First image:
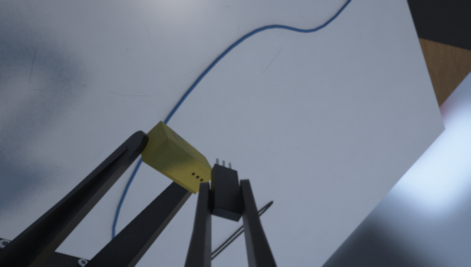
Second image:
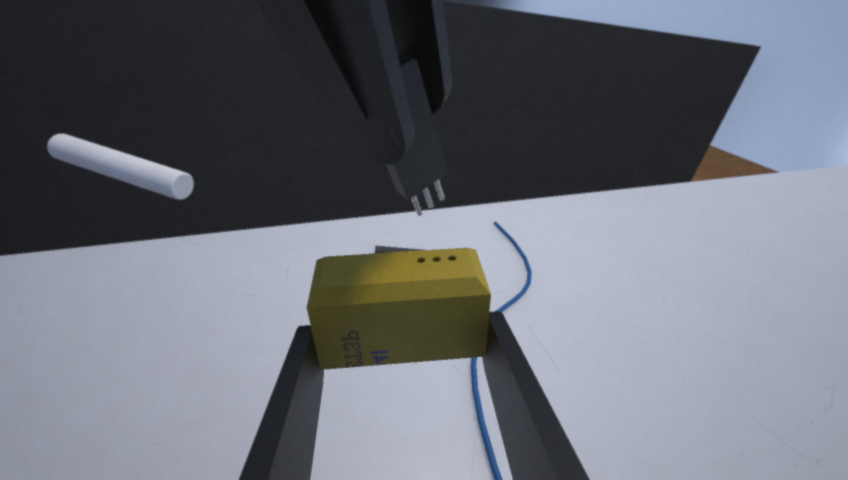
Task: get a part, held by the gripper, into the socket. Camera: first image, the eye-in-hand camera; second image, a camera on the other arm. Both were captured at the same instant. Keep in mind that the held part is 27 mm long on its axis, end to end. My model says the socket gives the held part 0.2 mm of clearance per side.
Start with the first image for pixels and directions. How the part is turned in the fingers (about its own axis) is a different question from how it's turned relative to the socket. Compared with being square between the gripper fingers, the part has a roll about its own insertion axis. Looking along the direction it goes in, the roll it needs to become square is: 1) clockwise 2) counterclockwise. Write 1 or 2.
2

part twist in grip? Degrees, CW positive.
+27°

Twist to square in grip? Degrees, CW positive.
-27°

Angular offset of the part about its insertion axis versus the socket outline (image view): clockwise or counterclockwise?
counterclockwise

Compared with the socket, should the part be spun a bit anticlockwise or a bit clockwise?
clockwise

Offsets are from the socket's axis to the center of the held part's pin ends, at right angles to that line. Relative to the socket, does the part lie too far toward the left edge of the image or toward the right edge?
It lies too far toward the right edge.

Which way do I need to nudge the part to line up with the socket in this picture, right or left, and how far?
Left, 11 mm

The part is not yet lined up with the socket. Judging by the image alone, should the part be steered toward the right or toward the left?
Toward the left

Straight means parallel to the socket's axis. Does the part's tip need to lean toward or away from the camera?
It needs to lean toward the camera.

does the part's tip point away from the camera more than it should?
yes

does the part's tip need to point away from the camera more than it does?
no

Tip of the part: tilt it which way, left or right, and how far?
18° to the left

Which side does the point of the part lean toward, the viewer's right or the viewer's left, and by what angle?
The viewer's right, 18°

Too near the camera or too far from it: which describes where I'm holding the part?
Too near the camera.

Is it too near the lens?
Yes
